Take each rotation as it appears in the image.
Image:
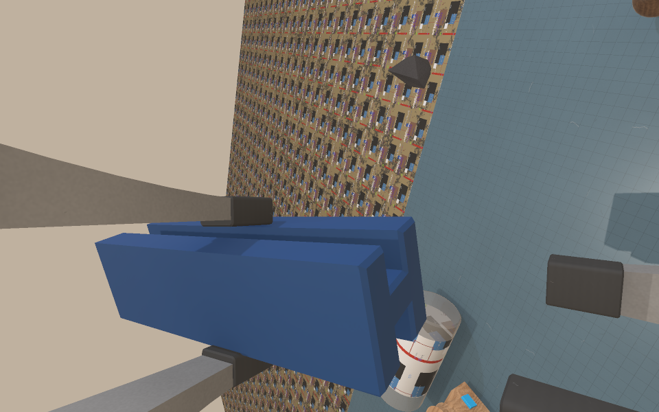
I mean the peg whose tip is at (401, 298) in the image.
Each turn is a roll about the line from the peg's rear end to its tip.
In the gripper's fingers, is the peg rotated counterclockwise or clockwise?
Counterclockwise

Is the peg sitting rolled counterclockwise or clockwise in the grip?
Counterclockwise
